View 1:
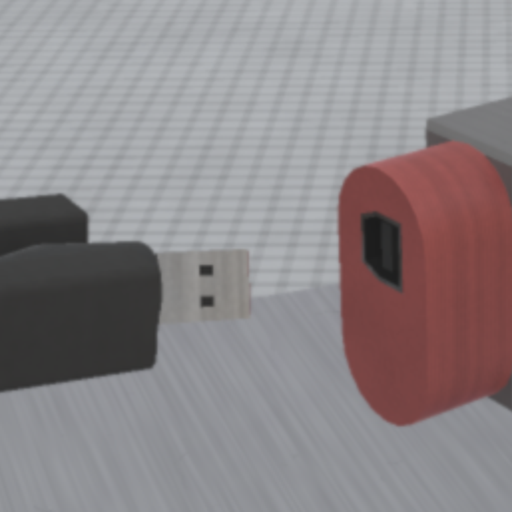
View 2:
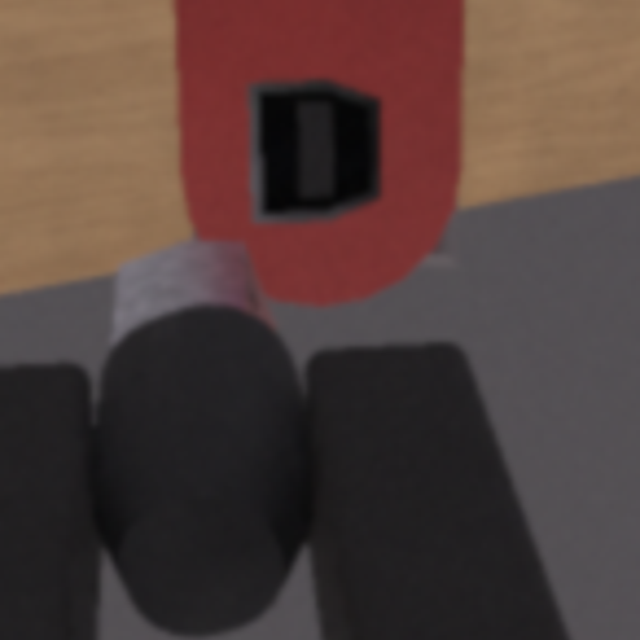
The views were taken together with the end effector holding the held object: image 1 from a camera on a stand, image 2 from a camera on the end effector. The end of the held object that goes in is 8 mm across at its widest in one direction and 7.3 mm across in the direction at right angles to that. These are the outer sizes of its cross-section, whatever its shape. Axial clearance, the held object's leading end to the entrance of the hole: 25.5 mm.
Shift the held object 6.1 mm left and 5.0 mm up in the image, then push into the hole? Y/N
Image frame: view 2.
No. That move goes the wrong way. Tilt the held object's back end 4° left and 11° up in the image, pivoting on its leading end. Twist it 18° clockwise, as seen from its back end. Shift the held object 6.1 mm right and 5.0 mm up in the image. Then slide it straight in.
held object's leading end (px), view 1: (235, 282)
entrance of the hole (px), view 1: (381, 248)
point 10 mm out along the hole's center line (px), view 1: (316, 268)
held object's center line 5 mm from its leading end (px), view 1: (197, 284)
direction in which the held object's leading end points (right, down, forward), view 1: [0.82, -0.01, 0.57]
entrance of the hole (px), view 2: (315, 151)
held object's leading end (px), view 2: (200, 301)
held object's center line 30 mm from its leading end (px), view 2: (201, 566)
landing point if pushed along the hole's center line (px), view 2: (225, 221)
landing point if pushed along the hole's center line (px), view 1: (410, 229)
